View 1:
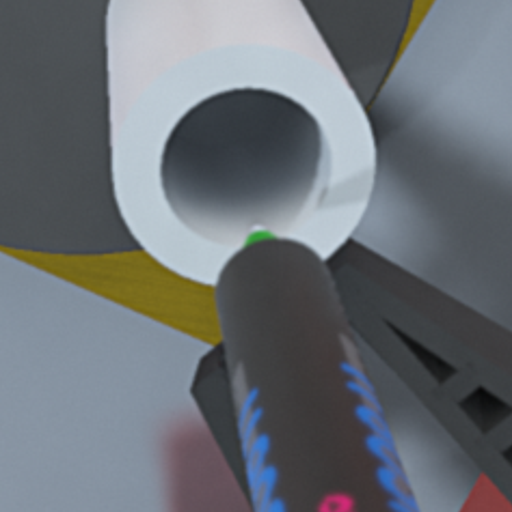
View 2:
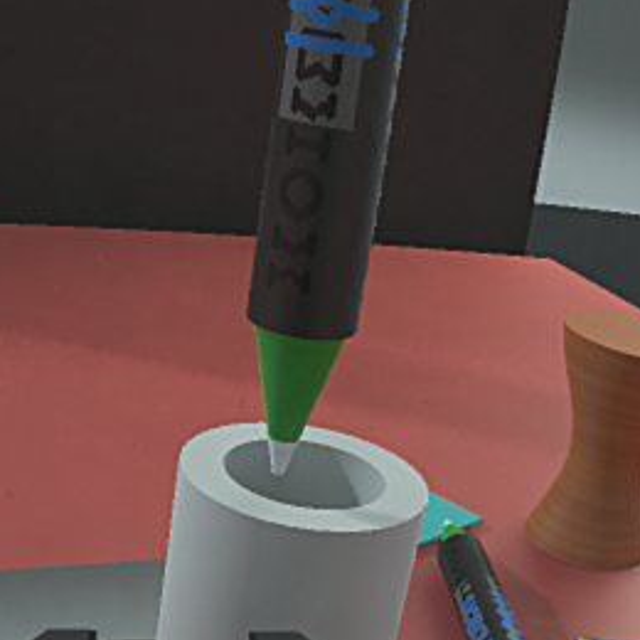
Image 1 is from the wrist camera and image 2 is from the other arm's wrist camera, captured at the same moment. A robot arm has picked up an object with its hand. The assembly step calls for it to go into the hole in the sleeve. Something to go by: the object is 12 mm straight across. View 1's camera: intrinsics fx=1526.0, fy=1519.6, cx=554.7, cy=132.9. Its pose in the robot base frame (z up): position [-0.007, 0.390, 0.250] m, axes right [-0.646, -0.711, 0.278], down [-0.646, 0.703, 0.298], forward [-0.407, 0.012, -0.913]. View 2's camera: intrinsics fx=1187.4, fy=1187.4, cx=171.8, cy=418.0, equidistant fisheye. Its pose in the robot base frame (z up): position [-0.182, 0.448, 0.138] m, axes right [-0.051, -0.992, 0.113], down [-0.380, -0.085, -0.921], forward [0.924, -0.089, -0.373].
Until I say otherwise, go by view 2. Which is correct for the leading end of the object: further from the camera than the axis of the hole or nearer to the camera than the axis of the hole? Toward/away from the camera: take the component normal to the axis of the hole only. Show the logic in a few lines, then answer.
View 2: leading end at (277, 472), hole at (304, 472)
View 1: leading end at (256, 230), hole at (247, 168)
Let g be the gap along the axis, d the offset away from view 2's camera, and s the offset to the right in view 2
s ≈ -3.1 mm
In view 2 it looks -0.6 mm out along the axis: 0.92 g + 0.4 d = -0.6
In view 1 it looks 7.1 mm out along the axis: 0.33 g - 0.89 d - 0.3 s = 7.1
Solving: g = 2.0 mm, d = -6.2 mm
Answer: Nearer
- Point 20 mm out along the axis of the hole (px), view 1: (265, 230)
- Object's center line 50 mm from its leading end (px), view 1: (315, 439)
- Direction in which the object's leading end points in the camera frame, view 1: [-0.28, -0.30, 0.91]
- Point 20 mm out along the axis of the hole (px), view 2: (332, 309)
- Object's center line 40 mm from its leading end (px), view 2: (332, 114)
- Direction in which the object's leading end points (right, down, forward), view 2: [-0.11, 0.92, 0.37]
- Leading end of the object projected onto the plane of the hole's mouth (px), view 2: (275, 489)
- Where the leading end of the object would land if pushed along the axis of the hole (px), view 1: (255, 224)
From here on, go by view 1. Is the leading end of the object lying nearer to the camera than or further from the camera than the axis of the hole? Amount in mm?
Further, 6.8 mm
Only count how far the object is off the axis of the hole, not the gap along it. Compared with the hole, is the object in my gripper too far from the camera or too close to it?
It's too far from the camera.
